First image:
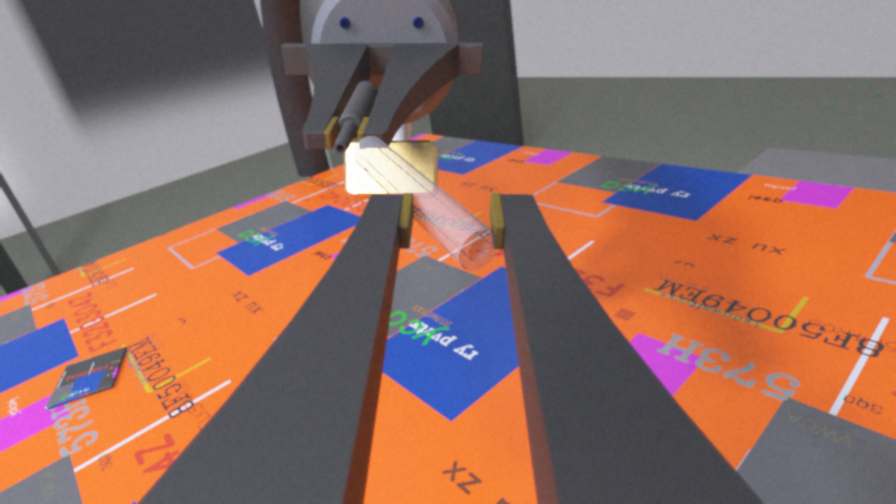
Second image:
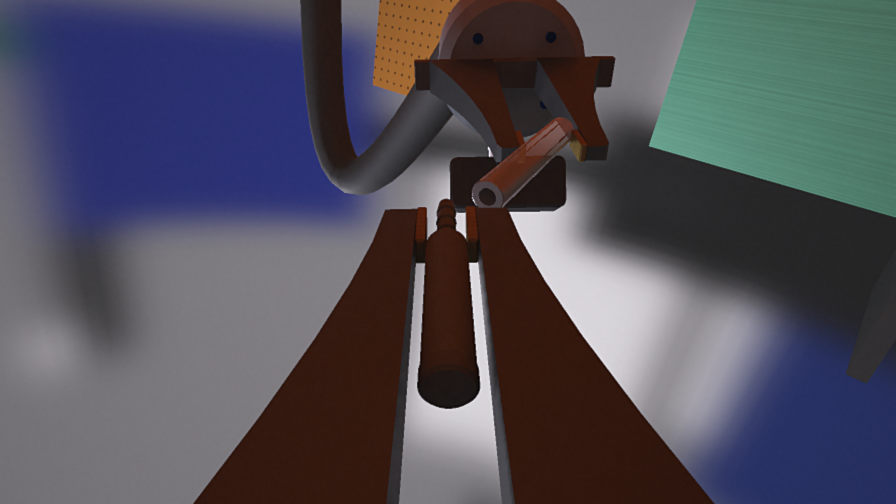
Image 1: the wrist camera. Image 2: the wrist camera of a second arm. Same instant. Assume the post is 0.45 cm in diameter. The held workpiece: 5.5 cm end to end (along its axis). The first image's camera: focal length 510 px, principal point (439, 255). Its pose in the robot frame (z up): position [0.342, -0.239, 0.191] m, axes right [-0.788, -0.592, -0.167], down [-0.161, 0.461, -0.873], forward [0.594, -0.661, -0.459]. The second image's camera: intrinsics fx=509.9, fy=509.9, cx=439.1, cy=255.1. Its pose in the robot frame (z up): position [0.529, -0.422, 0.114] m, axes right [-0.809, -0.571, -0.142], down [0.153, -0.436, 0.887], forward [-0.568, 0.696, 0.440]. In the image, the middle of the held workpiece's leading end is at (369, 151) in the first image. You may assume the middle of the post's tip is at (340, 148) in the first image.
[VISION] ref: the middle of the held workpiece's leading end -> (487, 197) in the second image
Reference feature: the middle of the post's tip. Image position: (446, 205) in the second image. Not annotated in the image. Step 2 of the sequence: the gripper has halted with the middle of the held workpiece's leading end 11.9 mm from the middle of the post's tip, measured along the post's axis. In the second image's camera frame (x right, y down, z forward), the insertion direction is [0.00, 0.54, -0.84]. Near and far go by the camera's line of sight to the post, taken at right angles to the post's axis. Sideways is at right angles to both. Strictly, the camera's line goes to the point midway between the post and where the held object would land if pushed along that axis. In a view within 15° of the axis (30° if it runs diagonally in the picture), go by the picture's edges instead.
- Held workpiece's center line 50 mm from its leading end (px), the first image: (465, 238)
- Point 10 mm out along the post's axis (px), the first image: (333, 162)
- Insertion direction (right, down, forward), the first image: [0.02, -0.56, 0.83]
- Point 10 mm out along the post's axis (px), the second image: (445, 186)
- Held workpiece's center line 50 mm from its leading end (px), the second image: (555, 135)
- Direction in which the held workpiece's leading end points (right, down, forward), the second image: [-0.51, 0.48, -0.71]
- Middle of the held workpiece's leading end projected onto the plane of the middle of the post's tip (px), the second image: (491, 219)
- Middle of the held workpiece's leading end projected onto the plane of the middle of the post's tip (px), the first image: (374, 135)
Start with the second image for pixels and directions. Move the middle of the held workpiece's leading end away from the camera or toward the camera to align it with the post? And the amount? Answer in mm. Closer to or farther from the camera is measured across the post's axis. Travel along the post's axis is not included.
Toward, 5 mm
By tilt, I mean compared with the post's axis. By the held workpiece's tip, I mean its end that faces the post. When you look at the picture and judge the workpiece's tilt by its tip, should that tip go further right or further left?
The tip should go further right.
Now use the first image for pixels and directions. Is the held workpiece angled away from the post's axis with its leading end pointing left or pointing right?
Left
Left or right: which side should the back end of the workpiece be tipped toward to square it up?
Left
